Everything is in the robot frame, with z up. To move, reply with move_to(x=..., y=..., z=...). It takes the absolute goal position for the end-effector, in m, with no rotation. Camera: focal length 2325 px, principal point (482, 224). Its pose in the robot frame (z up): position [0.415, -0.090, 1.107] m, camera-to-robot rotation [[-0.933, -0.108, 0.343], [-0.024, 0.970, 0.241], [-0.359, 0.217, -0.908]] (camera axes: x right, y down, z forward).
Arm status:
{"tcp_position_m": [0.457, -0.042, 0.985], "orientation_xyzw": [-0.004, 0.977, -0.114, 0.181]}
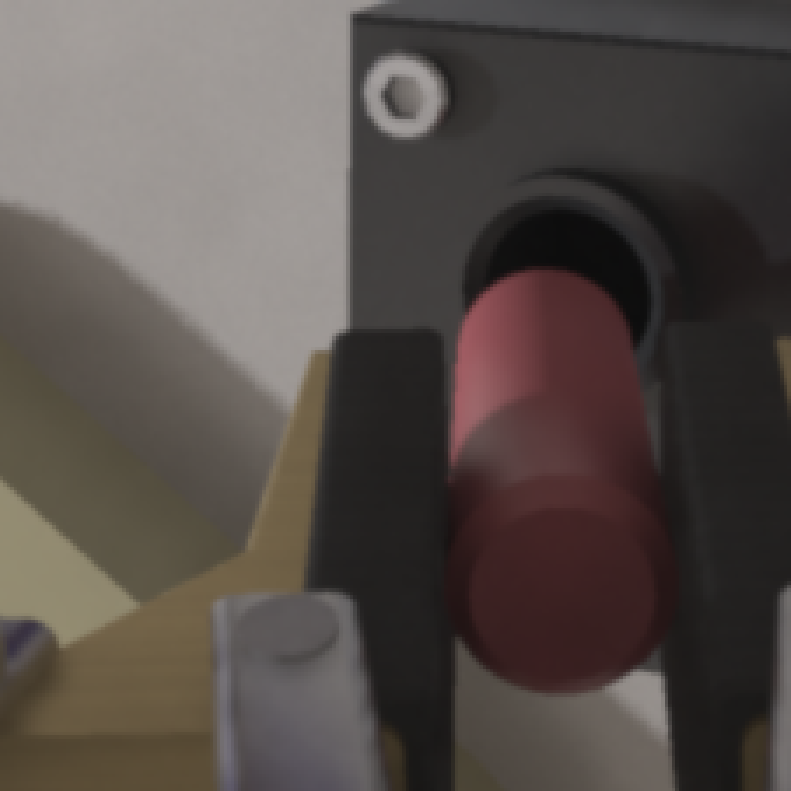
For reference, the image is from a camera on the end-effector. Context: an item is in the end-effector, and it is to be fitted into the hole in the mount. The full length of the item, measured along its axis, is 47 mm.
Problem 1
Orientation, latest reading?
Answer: [-0.004, 0.977, -0.114, 0.181]
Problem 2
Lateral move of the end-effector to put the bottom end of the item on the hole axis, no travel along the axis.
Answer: move_to(x=0.457, y=-0.045, z=0.985)
